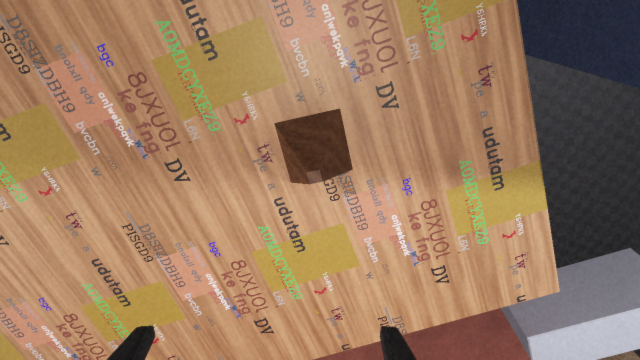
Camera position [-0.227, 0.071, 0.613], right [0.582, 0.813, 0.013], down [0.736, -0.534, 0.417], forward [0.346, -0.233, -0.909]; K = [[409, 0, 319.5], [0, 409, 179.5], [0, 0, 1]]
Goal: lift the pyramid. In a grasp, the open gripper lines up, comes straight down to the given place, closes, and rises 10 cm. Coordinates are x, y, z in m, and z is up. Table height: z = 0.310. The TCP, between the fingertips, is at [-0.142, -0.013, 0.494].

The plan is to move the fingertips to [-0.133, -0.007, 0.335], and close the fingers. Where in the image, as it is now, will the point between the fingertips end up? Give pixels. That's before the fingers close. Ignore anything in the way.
[303, 173]

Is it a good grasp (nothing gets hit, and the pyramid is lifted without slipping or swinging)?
Yes.

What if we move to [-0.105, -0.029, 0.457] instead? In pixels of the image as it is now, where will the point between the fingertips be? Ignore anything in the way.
[296, 334]

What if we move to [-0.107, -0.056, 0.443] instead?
[255, 333]

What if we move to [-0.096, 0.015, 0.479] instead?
[385, 339]

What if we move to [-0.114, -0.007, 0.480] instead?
[320, 339]
